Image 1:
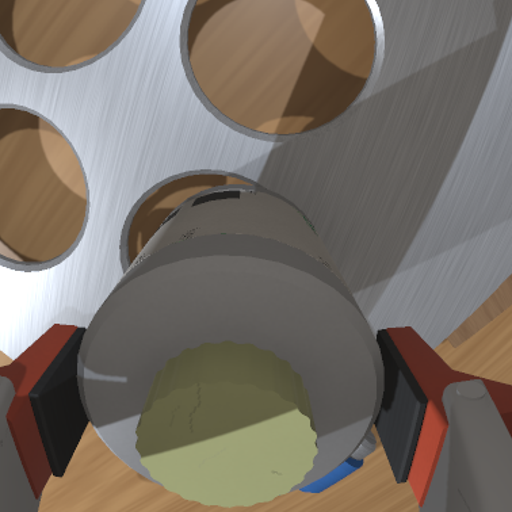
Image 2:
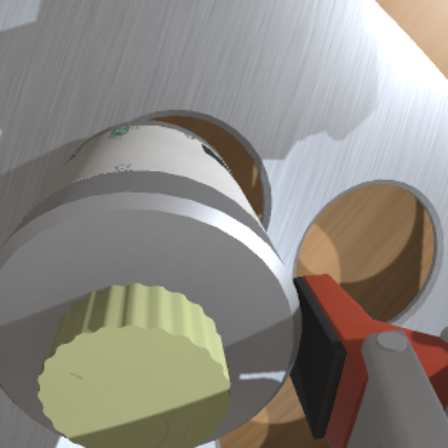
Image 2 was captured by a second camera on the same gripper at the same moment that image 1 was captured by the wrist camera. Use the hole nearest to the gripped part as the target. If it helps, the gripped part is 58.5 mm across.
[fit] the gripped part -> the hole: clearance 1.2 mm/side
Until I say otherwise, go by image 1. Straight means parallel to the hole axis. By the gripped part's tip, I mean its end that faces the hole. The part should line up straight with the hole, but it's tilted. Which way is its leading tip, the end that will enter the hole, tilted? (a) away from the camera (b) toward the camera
a
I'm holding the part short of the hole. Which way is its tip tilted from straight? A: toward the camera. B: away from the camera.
B
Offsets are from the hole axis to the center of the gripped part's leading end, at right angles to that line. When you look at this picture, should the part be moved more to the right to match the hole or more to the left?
left
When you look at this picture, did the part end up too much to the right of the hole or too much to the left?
right
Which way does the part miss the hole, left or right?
right
